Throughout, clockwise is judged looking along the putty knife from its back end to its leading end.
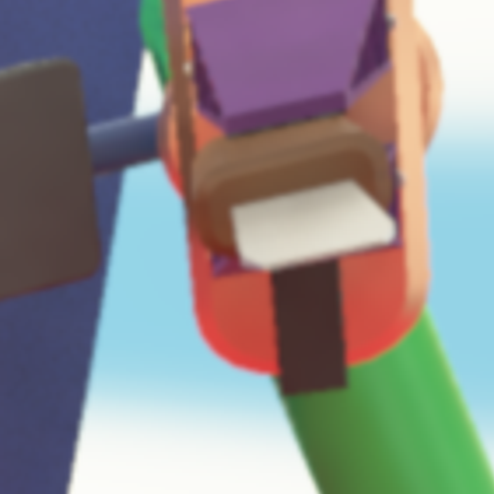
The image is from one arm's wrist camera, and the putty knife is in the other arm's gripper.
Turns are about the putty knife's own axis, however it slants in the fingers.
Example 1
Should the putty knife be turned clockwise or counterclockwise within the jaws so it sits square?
counterclockwise
